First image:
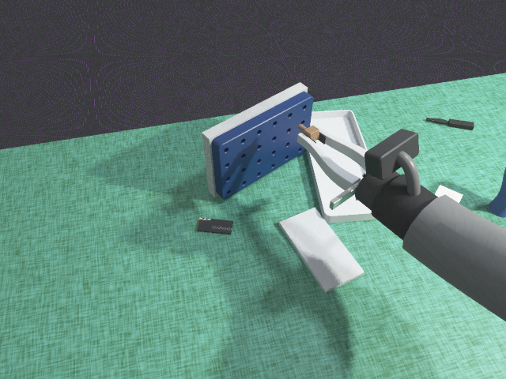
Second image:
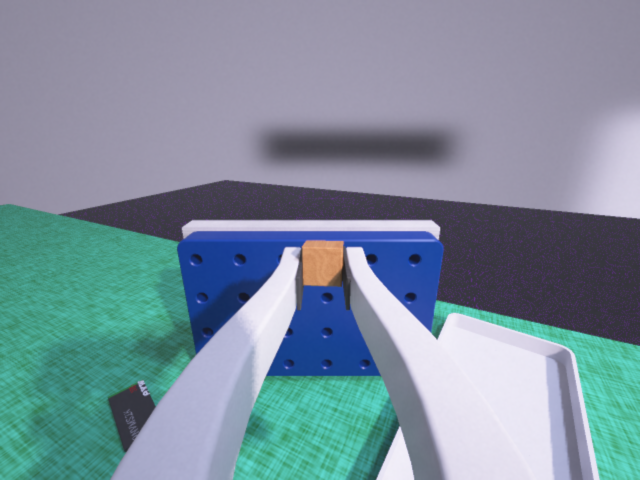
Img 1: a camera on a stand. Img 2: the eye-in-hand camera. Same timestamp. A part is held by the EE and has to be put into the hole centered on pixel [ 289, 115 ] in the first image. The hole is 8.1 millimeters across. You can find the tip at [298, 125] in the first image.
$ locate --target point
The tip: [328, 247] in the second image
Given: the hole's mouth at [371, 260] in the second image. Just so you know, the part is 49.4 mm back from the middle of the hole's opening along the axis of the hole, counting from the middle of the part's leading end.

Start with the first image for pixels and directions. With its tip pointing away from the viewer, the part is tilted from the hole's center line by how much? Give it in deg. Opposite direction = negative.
11

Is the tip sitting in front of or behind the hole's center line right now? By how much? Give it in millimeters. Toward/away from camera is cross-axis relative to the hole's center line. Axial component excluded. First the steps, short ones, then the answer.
The first image: tip at [298, 125], hole at [289, 115]
The second image: tip at [328, 247], hole at [371, 260]
Let g be the gap along the axis, d the offset away from the first image's camera, and s the offset downward in the first image
s ≈ 3.9 mm
In the first image it looks 18.3 mm out along the axis: 0.84 g + 0.55 d = 18.3
In the second image it looks -12.8 mm out along the axis: 0.44 g + 0.85 d + 0.3 s = -12.8
Solving: g = 49.2 mm, d = -41.9 mm
=> 41.9 mm in front
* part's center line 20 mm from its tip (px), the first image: [307, 131]
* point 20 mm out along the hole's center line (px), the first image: [298, 122]
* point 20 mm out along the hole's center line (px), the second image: [375, 273]
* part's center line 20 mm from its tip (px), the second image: [325, 257]
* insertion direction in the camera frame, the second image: [0.00, -0.33, 0.94]
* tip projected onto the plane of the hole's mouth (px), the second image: [327, 218]
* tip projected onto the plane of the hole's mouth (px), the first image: [275, 108]

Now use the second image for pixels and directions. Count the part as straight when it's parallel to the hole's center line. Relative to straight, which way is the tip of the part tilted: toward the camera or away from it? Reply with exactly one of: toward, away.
away

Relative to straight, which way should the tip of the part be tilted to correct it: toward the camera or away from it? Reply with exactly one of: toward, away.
toward
